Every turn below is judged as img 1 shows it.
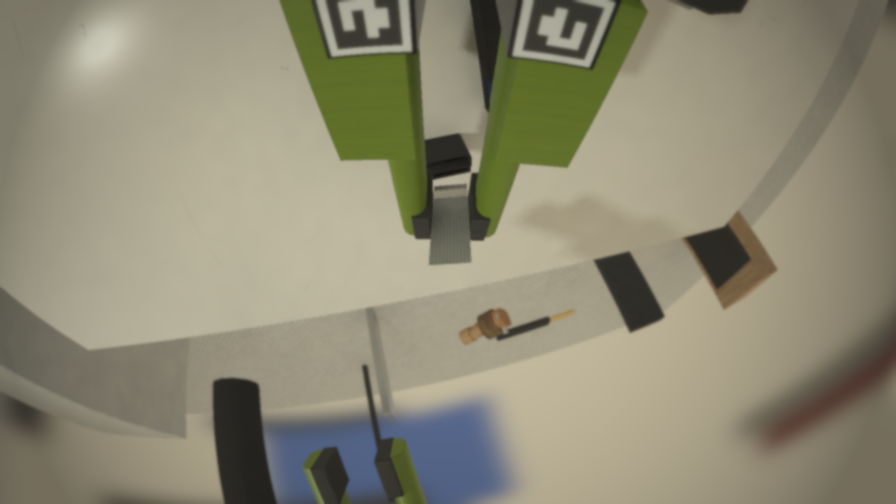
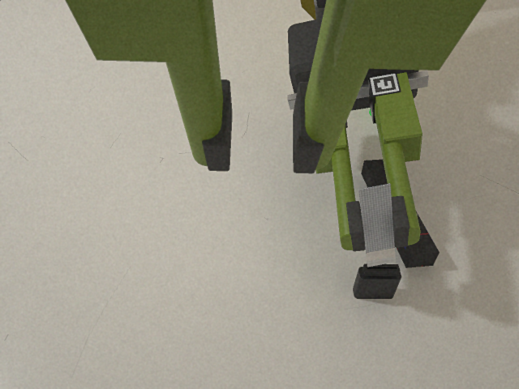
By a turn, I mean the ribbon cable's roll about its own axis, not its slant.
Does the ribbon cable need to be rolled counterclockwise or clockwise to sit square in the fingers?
Clockwise
